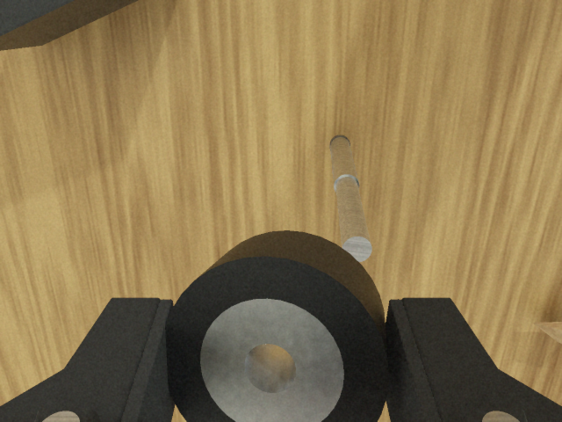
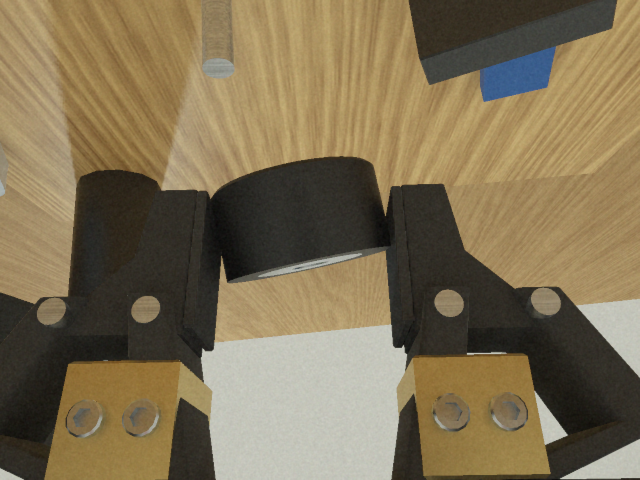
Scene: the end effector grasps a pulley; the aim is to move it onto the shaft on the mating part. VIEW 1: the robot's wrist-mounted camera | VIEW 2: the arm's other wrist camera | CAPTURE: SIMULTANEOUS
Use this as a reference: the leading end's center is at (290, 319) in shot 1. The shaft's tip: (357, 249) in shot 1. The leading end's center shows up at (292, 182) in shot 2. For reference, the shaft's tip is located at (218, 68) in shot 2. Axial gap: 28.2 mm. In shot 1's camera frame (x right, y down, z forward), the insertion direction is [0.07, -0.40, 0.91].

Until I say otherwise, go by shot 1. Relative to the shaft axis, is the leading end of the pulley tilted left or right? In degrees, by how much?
6 degrees right

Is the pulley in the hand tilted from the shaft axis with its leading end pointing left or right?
Right

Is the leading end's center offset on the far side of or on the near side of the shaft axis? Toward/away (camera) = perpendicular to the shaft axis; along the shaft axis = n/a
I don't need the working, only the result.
Near side

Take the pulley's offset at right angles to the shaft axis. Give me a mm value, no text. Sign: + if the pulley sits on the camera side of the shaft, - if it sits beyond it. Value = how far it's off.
2

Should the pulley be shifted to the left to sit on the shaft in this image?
No

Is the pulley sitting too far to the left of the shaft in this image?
Yes

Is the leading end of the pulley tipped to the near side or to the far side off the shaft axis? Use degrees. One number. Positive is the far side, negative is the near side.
14
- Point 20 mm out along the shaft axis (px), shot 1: (365, 299)
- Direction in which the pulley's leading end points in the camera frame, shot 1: [0.19, -0.18, 0.97]
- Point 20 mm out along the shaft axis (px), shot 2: (221, 150)
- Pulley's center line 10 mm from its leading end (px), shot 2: (302, 231)
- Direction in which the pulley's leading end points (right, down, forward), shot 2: [-0.21, -0.97, 0.10]
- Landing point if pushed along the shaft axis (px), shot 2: (283, 64)
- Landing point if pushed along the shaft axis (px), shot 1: (297, 245)
